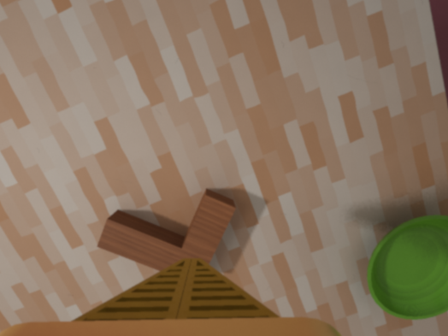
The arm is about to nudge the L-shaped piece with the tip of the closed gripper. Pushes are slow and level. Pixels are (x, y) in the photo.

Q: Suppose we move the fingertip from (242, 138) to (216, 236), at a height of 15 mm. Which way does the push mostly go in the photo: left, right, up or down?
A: down

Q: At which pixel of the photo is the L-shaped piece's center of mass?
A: (175, 238)

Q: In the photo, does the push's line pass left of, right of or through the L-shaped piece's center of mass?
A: Right of it

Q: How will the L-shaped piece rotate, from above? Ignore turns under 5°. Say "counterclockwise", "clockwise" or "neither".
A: clockwise
